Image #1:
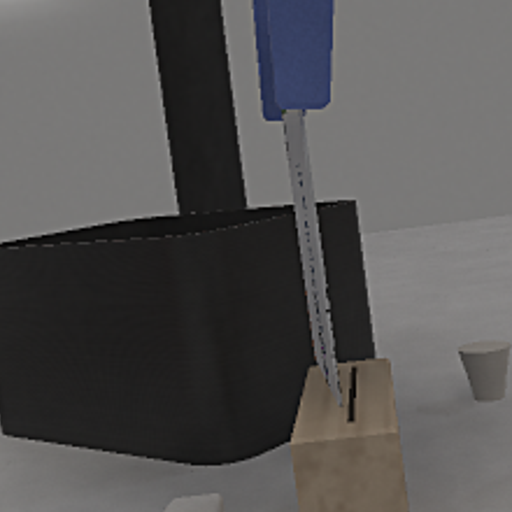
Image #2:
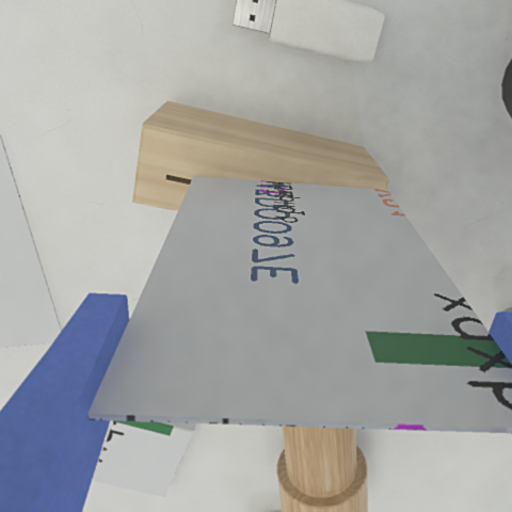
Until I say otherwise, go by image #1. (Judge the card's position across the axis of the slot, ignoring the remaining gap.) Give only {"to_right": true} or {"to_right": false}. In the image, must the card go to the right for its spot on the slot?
{"to_right": true}
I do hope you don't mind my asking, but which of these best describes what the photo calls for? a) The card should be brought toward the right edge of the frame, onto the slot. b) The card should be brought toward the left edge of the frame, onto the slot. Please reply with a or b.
a
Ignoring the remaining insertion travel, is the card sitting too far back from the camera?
Yes.
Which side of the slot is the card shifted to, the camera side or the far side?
The far side, 7 mm.
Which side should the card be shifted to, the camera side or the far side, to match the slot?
The camera side, 7 mm.
